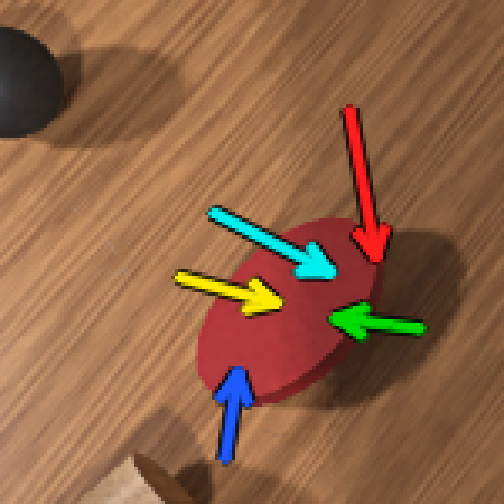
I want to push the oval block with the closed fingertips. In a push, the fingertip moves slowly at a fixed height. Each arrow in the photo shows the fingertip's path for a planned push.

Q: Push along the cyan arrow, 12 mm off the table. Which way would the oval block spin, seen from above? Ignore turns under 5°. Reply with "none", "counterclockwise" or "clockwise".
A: clockwise
